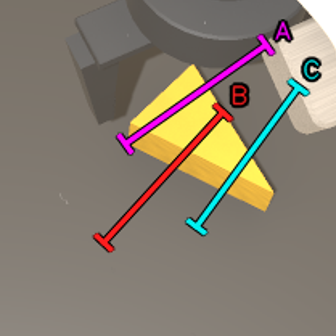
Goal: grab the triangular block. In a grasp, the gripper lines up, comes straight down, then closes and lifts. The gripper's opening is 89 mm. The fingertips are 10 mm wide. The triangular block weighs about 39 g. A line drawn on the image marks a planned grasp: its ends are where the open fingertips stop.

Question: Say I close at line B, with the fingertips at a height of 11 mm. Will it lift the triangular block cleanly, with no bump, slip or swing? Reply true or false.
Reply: true
